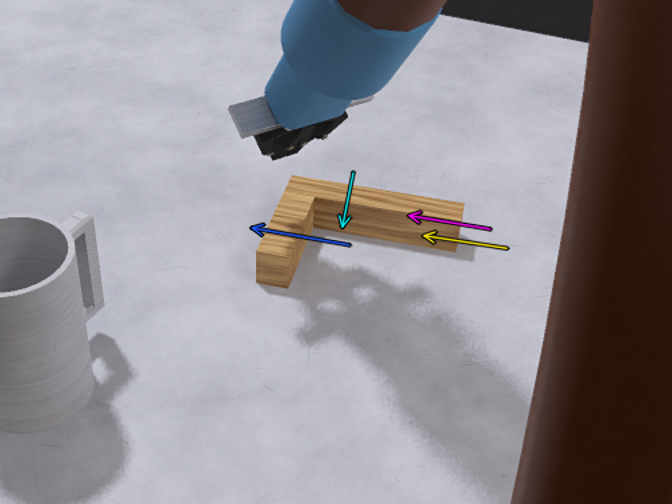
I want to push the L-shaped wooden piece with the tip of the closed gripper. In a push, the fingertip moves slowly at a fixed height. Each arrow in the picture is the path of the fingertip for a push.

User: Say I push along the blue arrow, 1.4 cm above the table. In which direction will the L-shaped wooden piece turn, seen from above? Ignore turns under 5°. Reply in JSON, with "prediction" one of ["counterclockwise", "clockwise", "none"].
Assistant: {"prediction": "clockwise"}

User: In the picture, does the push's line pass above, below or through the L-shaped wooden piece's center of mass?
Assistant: Below it

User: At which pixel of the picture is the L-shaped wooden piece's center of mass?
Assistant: (342, 222)

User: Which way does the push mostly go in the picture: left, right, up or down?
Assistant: left
